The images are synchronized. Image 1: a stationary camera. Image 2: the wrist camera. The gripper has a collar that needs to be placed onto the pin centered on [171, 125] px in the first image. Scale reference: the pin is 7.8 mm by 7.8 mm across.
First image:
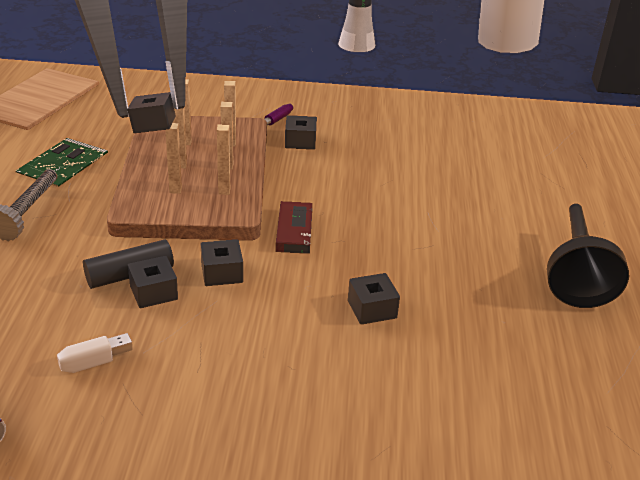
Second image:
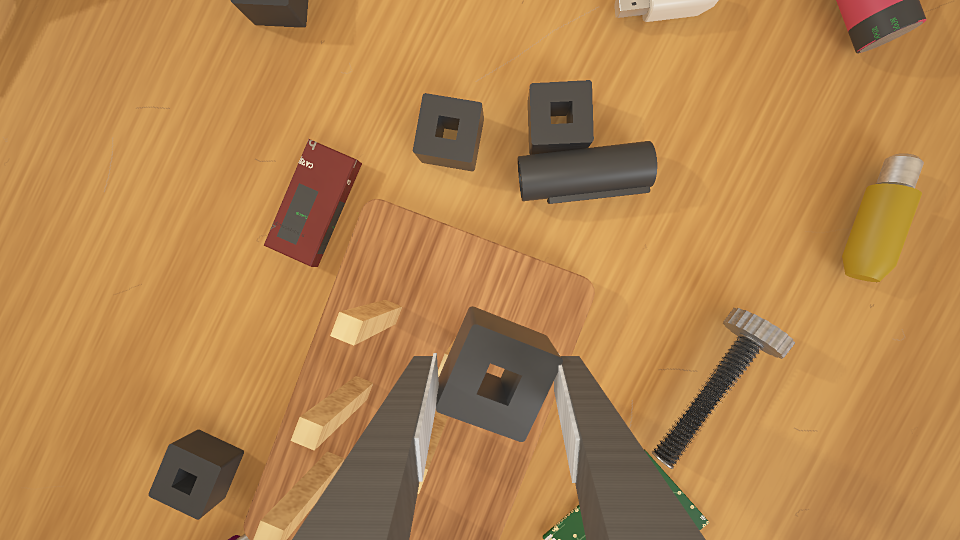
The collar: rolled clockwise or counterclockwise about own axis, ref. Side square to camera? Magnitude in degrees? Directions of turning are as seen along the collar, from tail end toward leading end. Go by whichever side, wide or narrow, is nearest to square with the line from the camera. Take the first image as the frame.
clockwise, 16°
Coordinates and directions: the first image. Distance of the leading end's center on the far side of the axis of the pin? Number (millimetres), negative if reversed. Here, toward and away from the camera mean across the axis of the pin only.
-7
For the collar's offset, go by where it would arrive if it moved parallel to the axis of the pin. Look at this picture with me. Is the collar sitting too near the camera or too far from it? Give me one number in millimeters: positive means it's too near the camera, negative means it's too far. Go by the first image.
+7 mm
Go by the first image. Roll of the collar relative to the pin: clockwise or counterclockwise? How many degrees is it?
clockwise, 2°
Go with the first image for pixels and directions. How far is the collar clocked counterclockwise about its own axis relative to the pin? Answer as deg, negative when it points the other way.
-2
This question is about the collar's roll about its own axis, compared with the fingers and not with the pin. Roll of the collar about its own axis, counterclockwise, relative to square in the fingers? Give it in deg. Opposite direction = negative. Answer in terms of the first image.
-24
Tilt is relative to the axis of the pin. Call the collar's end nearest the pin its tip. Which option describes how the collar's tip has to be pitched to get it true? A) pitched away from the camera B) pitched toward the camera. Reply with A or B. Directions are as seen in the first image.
A
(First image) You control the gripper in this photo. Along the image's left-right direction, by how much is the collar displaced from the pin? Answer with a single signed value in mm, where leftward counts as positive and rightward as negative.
+11 mm
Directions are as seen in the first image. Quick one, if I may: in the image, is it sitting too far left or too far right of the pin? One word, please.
left
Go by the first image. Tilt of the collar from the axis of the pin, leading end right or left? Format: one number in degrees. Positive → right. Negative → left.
9
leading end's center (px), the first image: (154, 124)
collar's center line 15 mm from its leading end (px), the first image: (149, 103)
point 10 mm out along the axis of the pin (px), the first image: (171, 112)
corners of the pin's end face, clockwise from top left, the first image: (166, 122), (178, 123), (177, 128), (165, 128)
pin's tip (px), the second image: (452, 370)
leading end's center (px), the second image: (492, 359)
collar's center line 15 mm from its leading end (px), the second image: (498, 381)
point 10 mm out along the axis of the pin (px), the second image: (447, 379)
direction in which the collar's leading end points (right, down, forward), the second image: [-0.07, -0.18, 0.98]
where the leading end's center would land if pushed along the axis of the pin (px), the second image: (493, 355)
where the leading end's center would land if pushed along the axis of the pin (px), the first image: (155, 131)
